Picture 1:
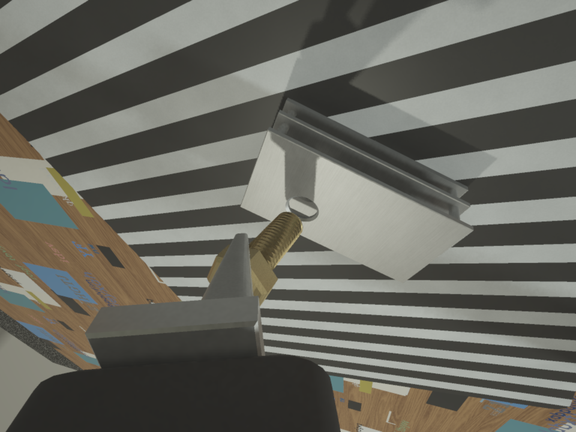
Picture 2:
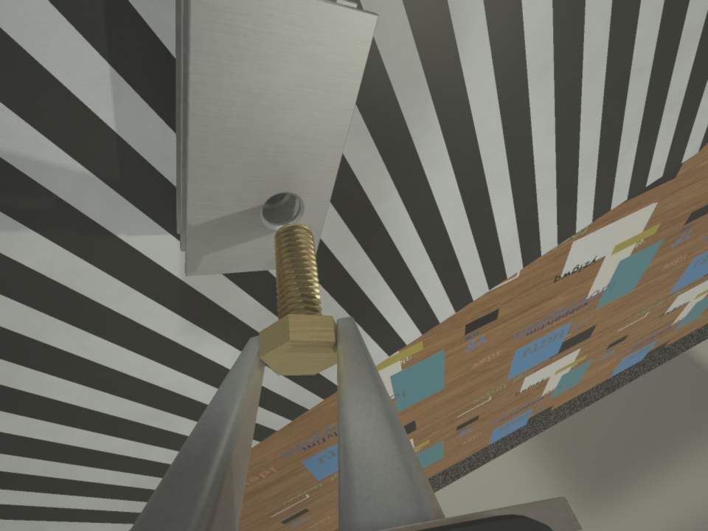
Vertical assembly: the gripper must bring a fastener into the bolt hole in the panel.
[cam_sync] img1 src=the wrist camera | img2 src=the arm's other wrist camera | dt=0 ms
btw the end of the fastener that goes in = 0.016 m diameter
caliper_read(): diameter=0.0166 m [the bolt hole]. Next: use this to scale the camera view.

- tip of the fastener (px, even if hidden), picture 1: (289, 224)
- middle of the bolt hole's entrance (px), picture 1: (301, 209)
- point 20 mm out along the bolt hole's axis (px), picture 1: (292, 235)
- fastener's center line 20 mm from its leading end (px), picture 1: (272, 243)
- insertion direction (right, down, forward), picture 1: [0.28, -0.69, 0.67]
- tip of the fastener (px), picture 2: (293, 235)
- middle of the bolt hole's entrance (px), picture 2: (282, 211)
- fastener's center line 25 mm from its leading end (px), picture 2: (298, 286)
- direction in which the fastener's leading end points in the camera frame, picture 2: [-0.15, -0.80, 0.58]
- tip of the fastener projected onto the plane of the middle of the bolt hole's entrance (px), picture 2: (285, 217)
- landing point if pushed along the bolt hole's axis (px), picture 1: (295, 208)

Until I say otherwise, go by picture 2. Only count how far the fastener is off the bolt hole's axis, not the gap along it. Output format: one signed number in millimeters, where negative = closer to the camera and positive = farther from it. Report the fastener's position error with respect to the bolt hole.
3

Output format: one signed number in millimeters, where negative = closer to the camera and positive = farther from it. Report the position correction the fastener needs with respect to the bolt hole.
-3

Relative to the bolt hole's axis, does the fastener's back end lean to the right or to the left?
left

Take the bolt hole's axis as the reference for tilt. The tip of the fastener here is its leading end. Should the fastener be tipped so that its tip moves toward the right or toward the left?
Its tip should move toward the left.

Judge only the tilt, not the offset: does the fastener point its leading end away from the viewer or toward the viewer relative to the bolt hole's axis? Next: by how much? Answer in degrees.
5° toward

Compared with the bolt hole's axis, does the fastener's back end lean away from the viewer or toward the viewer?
away

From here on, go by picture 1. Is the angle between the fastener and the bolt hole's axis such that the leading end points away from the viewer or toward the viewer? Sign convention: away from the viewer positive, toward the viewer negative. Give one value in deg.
13

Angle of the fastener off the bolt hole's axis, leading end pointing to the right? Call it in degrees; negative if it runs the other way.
12

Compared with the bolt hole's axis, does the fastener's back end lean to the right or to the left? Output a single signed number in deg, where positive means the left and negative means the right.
12
